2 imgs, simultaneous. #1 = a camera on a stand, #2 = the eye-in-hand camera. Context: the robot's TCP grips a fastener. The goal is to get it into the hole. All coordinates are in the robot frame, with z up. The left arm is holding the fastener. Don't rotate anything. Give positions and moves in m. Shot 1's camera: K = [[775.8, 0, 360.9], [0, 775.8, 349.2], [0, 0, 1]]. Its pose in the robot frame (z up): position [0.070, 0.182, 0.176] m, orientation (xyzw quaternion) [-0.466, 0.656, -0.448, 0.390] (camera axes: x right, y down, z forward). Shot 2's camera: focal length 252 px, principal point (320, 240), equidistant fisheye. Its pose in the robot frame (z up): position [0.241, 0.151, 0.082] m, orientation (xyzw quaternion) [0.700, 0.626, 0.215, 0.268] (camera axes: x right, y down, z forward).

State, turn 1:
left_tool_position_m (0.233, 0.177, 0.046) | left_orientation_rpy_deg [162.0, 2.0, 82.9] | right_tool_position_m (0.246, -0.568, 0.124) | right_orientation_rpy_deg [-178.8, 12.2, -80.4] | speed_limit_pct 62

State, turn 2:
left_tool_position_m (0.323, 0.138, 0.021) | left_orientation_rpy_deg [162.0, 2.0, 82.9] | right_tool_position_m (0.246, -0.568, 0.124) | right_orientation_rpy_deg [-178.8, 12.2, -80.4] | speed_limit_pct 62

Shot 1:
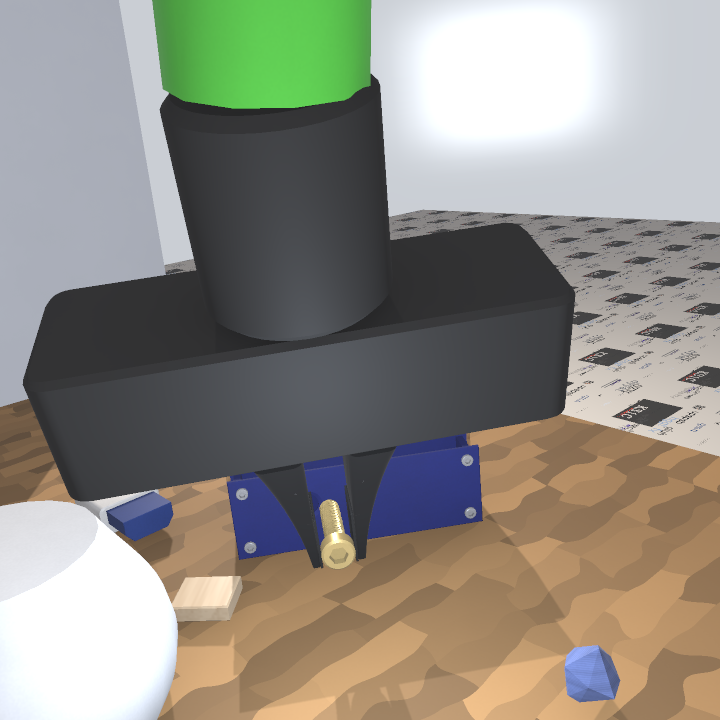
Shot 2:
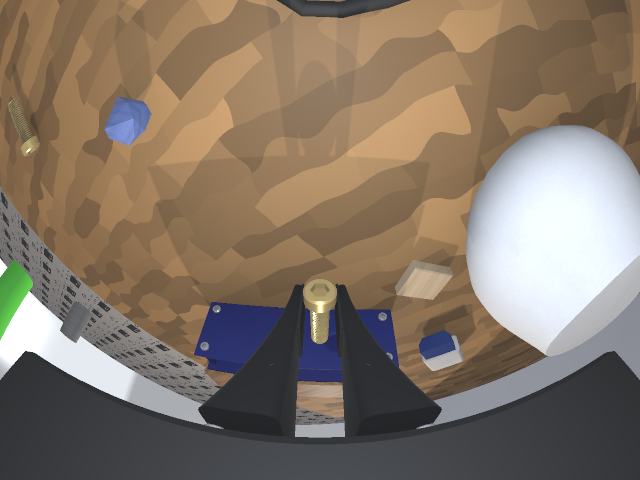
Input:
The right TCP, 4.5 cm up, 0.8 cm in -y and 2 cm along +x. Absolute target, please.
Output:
(0.266, -0.576, 0.169)

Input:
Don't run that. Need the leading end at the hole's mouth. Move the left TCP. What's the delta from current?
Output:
(0.012, 0.007, -0.003)

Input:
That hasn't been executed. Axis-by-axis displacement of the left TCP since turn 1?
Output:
(0.090, -0.039, -0.025)
